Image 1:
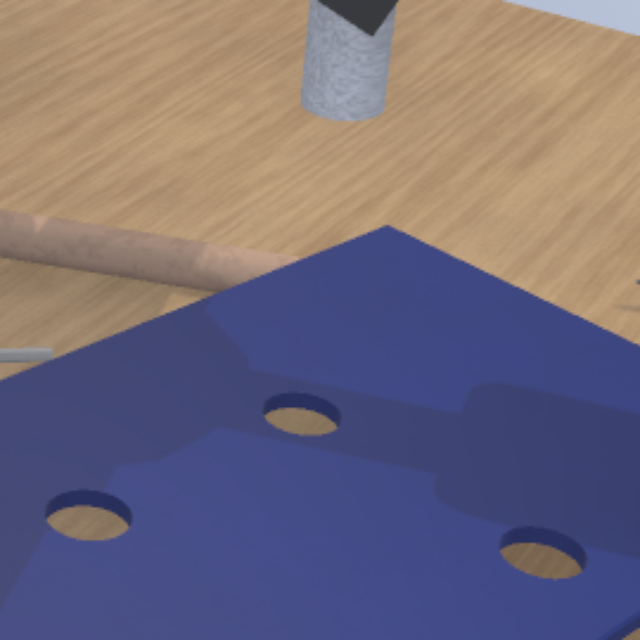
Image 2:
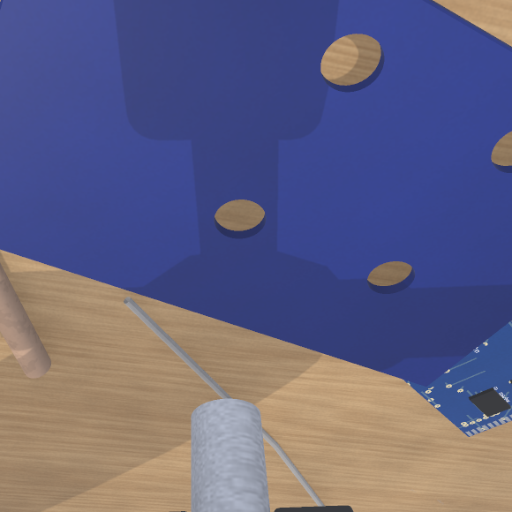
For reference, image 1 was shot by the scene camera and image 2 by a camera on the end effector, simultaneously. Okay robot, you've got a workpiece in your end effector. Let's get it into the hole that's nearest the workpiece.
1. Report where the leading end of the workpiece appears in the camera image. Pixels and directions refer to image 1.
x=342, y=104
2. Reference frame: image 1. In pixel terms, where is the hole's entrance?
x=302, y=413
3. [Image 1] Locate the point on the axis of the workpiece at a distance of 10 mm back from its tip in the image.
x=350, y=26
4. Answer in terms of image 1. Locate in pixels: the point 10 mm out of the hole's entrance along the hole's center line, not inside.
x=312, y=347
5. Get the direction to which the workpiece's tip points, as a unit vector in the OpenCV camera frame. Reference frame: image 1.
[-0.03, 0.86, 0.50]
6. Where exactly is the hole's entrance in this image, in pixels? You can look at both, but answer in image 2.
x=240, y=219
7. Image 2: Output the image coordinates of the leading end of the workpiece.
x=225, y=416
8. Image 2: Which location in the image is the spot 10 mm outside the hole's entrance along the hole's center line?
x=242, y=254
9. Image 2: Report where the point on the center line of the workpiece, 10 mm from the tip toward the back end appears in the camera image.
x=229, y=488
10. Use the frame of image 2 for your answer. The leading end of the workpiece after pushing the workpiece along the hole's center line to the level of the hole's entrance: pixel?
x=219, y=225
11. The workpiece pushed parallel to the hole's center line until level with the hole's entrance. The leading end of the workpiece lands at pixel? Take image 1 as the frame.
x=298, y=395
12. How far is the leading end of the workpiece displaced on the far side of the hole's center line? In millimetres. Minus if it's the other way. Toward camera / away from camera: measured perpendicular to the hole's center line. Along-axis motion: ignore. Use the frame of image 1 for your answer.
+4.4
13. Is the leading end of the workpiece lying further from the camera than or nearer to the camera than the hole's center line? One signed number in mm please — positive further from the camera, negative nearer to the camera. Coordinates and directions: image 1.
+4.4
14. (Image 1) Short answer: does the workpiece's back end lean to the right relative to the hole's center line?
no
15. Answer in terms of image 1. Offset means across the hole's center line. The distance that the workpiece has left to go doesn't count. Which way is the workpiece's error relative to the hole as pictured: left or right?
Left
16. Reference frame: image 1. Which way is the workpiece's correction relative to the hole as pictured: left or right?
Right
